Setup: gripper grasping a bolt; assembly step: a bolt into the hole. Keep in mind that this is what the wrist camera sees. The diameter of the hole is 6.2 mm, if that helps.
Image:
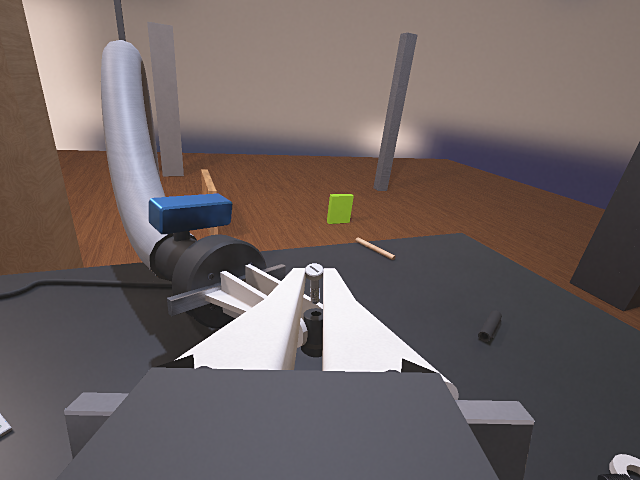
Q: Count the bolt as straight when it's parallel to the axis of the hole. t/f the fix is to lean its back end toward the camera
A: false
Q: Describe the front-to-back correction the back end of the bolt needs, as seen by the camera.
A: Leaning away from the camera
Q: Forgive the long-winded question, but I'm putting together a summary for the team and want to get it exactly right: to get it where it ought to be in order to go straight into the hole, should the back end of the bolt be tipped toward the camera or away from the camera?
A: Away
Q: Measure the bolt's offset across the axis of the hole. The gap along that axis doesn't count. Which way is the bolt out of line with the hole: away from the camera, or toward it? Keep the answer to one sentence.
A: It is out of line toward the camera.
